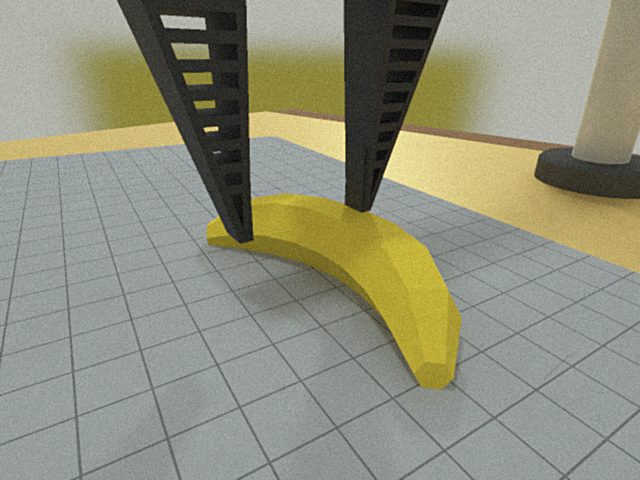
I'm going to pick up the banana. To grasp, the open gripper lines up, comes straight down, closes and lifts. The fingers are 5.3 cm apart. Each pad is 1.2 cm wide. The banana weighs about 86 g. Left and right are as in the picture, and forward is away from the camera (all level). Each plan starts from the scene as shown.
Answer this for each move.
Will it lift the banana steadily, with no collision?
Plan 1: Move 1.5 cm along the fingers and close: No.
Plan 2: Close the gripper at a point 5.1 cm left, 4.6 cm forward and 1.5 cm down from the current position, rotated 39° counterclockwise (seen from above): No.
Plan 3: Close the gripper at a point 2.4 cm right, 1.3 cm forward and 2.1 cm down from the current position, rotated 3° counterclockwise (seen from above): Yes.
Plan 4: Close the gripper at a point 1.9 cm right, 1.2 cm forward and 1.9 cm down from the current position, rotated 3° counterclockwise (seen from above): Yes.
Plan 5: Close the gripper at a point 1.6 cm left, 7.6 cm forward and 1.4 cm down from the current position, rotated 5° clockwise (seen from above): No.
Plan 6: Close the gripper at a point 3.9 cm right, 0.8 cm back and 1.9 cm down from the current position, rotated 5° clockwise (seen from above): Yes.
